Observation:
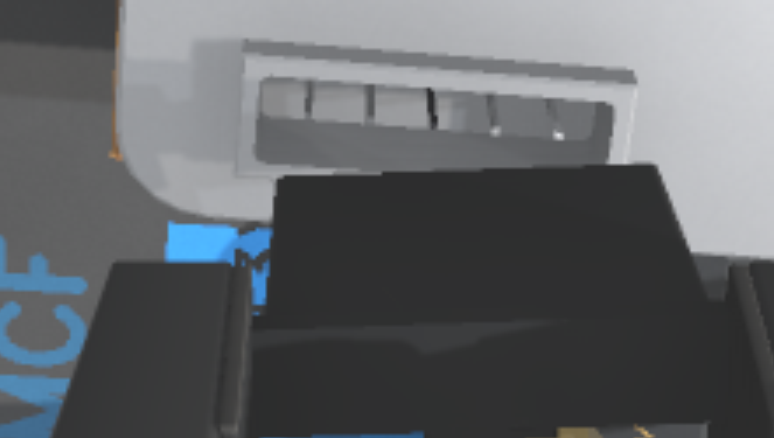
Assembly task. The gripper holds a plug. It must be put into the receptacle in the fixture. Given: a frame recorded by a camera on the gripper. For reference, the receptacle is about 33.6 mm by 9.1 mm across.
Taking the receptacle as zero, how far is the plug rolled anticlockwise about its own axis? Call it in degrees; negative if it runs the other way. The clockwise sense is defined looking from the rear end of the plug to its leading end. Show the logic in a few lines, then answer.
Across its leading end, its midline runs from (276, 219) to (657, 206)
Matched to the receptacle, that would run from (277, 198) to (655, 226)
So it's rolled about 7° anticlockwise
Answer: 7
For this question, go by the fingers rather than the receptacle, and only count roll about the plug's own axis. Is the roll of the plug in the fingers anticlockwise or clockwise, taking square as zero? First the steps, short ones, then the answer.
Across its leading end, its midline runs from (276, 219) to (657, 206)
Square in the fingers, that would run from (276, 213) to (657, 211)
So it's rolled about 2° anticlockwise
Answer: Anticlockwise
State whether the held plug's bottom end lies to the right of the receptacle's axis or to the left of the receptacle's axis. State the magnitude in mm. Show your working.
Leading end at (467, 212), receptacle at (434, 133)
Gap along the axis ≈ 14.8 mm
Pushed straight in, it lands at (458, 136)
Its miss has a component of 23.7 px to the right
Scale that way ≈ 10.58 px/mm
Offset = 23.7 / 10.58 = 2.2 mm
Answer: Right, 2.2 mm
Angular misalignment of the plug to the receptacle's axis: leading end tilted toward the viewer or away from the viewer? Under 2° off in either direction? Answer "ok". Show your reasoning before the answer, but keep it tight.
Leading end at (467, 212)
20 mm back along its center line: (485, 335)
If it were straight, that would be at (482, 341)
The difference has a component of 5.8 px toward the viewer
At about 11.44 px/mm, that's 5.8 / 11.44 = 0.5 mm
Its rear end leans asin(0.5 / 20) = 1° that way, so its leading end points away from the viewer
Answer: ok
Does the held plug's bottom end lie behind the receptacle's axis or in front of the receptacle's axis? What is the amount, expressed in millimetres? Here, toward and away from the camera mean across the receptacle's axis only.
Behind, 0.6 mm
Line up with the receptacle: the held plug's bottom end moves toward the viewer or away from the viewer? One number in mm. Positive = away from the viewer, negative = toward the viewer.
-0.6
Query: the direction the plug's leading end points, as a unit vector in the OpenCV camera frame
[-0.01, -0.30, 0.95]
